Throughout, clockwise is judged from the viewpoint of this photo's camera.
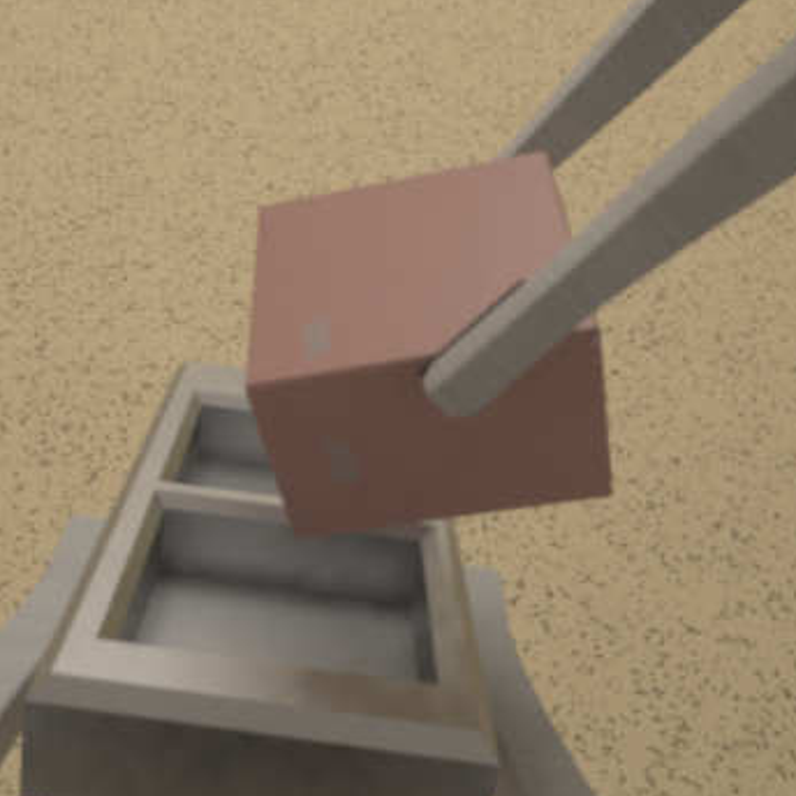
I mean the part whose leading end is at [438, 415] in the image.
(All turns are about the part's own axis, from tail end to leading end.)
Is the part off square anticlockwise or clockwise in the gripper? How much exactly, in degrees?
Clockwise, 5.8°
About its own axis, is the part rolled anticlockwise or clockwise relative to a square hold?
Clockwise
